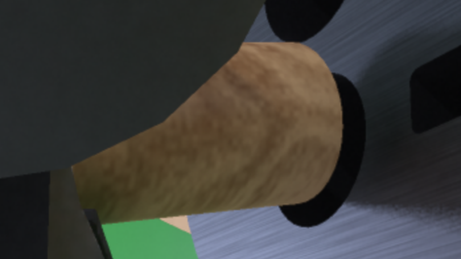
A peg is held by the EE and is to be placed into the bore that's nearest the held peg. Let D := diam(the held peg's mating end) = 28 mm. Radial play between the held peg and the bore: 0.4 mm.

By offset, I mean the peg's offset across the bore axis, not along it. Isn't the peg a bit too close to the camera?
Yes

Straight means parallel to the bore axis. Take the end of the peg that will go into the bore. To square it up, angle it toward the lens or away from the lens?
Toward the lens

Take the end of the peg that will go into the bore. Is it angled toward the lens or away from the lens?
Away from the lens

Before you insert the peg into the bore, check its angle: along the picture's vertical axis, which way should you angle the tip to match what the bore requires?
Down

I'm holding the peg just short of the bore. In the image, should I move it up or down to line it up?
down

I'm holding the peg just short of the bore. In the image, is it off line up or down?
up

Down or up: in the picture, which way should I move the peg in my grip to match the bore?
down
